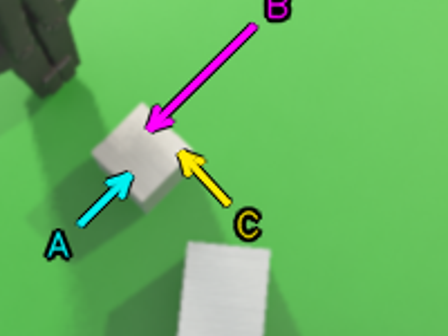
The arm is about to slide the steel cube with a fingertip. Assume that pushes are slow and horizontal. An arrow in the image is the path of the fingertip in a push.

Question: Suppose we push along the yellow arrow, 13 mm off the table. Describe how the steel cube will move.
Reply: It slides, and turns counterclockwise by about 20° (seen from above).
